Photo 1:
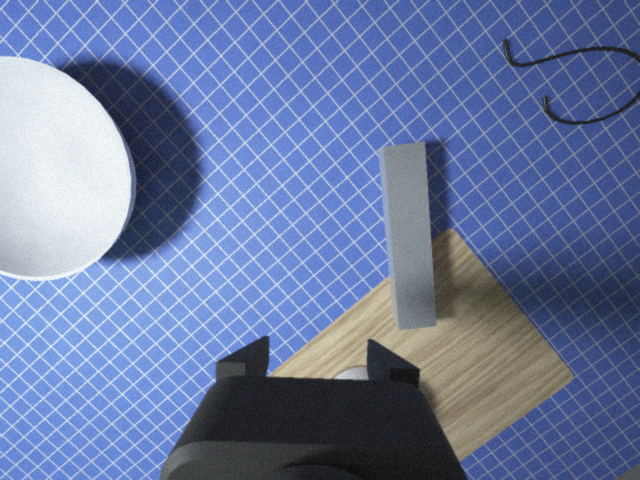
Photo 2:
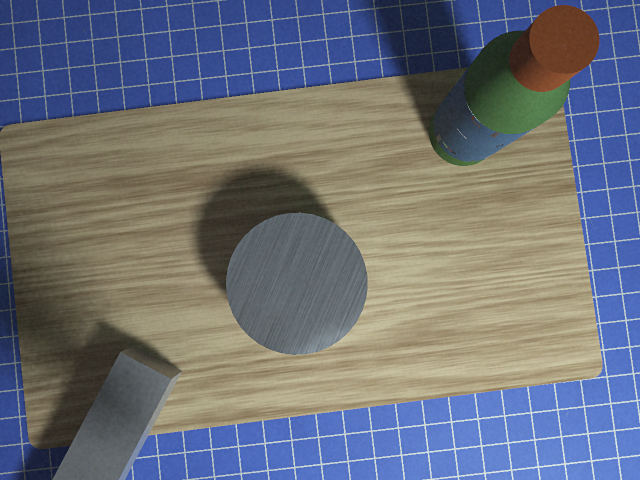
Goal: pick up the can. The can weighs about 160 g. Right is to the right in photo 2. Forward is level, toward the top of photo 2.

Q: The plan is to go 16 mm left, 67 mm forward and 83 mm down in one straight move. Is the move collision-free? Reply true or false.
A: true
